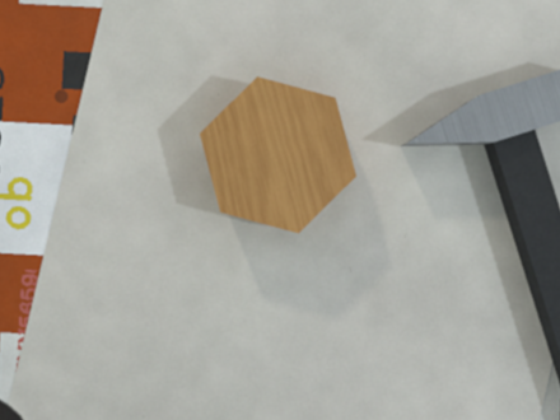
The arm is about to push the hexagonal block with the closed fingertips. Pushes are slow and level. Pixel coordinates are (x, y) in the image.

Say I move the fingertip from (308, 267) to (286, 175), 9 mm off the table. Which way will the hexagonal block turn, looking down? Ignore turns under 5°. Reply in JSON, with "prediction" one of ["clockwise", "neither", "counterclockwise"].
{"prediction": "neither"}

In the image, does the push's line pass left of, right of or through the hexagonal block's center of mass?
Through it

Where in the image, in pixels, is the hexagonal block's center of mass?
(278, 156)
